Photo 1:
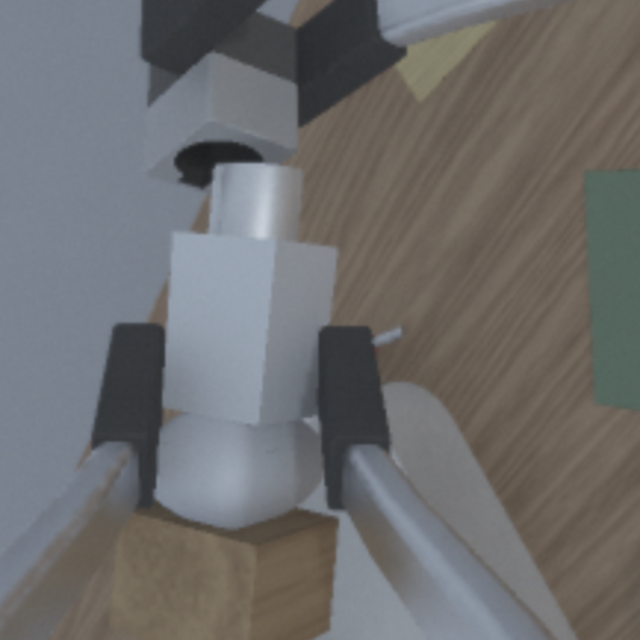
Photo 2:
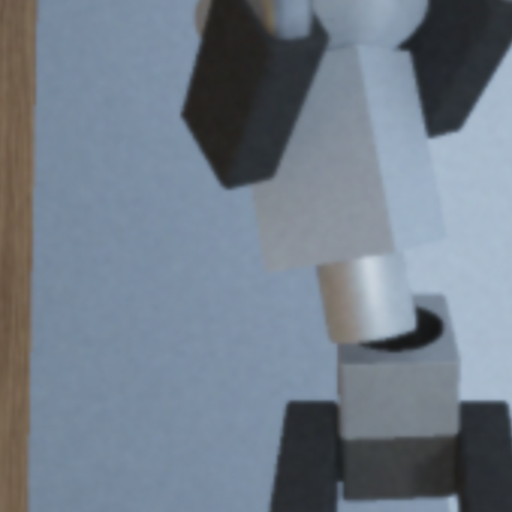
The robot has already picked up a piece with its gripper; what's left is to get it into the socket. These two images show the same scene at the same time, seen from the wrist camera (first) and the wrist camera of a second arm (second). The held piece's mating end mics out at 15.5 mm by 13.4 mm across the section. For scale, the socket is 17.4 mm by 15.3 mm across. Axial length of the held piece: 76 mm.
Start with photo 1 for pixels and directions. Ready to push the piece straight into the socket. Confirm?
Not yet. Swing the piece's rear end 5° to the right and 23° toward the viewer, pivoting on its leading end. Turn it 25° anticlockwise, as seen from its rear end. Move the piece 0.008 m to the left and 0.005 m away from the viewer. Then slide it straight in.
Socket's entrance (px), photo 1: (219, 163)
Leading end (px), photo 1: (263, 167)
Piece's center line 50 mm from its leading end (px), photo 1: (236, 469)
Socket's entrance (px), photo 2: (395, 326)
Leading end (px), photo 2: (373, 334)
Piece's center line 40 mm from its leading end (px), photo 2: (324, 67)
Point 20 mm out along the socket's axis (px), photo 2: (394, 209)
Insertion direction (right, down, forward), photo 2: [0.00, 0.89, 0.46]
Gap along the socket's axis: 0.003 m
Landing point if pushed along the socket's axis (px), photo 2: (373, 353)
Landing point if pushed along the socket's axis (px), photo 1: (263, 150)
